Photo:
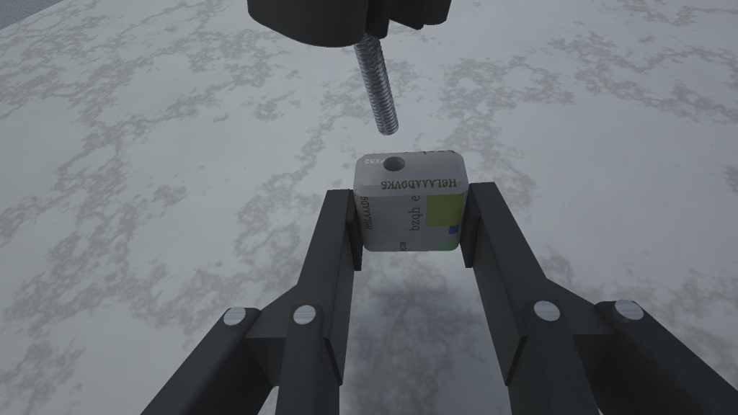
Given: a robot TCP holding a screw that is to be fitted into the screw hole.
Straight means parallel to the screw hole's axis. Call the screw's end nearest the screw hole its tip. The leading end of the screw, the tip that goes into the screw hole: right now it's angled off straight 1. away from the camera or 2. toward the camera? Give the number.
1
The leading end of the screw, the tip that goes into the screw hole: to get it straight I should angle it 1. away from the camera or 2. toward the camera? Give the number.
2
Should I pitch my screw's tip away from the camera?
No.
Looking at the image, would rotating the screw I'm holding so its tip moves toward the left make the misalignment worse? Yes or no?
No
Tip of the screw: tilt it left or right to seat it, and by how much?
Left by 8°
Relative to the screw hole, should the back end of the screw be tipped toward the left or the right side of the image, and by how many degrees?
Toward the right side, 8 degrees
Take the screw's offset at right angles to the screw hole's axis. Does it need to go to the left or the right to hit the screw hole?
right
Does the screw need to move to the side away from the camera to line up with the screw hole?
No
